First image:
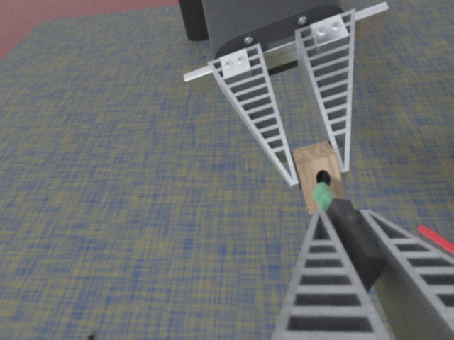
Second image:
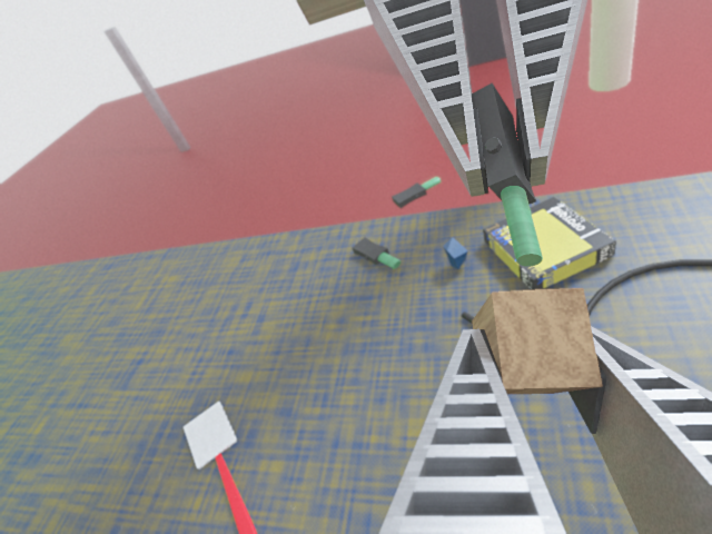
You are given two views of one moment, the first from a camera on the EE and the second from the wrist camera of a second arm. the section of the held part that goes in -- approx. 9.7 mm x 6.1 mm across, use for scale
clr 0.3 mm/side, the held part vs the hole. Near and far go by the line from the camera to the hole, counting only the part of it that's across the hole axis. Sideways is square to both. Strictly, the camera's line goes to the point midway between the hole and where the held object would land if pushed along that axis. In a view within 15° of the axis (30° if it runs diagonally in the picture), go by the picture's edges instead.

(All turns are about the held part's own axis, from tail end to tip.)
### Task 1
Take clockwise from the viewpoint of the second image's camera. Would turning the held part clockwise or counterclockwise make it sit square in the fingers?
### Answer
Clockwise
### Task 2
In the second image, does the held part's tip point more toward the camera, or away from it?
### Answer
Toward
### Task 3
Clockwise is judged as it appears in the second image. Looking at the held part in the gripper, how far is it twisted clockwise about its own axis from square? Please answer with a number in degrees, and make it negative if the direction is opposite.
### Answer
-18
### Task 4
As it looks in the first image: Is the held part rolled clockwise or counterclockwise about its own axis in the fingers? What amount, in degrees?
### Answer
Clockwise, 18°
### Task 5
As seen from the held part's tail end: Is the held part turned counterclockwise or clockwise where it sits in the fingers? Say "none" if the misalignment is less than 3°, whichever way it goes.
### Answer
Clockwise
